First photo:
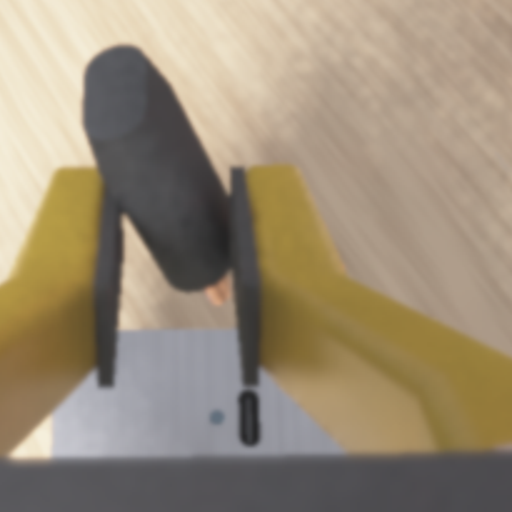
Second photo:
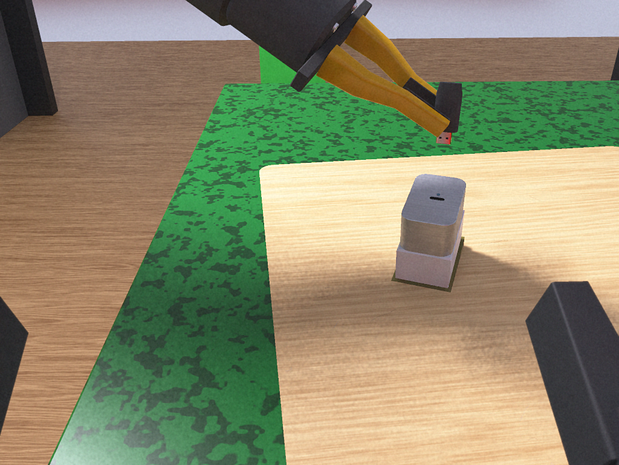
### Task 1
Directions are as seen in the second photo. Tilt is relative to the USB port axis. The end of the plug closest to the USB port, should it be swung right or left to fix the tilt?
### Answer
It should be swung right.
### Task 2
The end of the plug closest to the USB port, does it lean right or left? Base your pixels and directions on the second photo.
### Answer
It leans left.
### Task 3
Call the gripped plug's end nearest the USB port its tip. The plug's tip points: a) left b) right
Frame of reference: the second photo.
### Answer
a
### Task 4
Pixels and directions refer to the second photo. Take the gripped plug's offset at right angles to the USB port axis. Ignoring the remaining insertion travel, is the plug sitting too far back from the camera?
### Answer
Yes.
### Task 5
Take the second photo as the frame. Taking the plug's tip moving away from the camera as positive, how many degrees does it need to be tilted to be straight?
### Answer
18°
